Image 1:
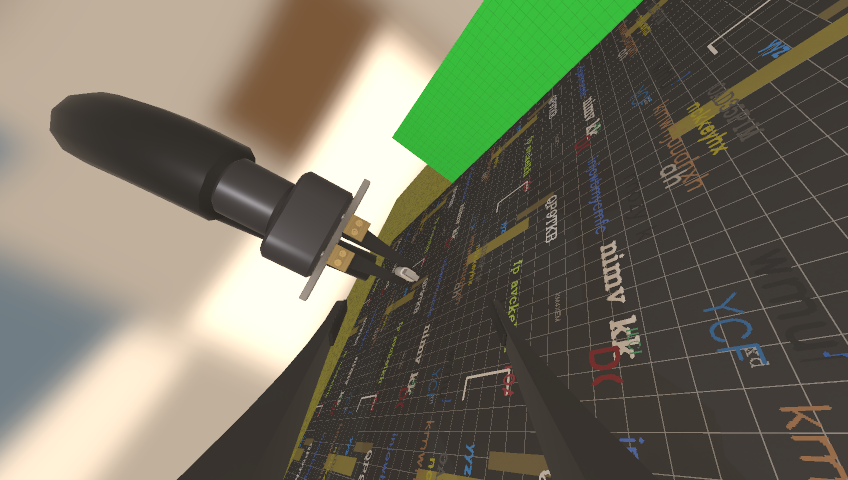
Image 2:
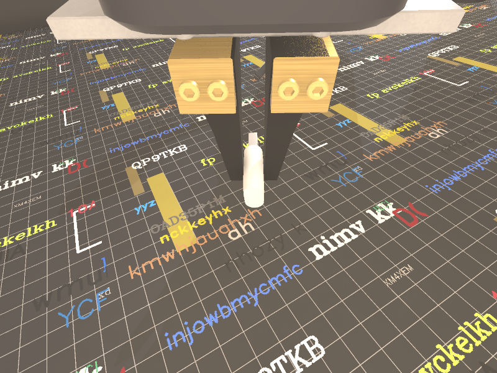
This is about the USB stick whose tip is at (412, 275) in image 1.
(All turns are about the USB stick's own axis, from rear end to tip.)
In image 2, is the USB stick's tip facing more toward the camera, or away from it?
Away
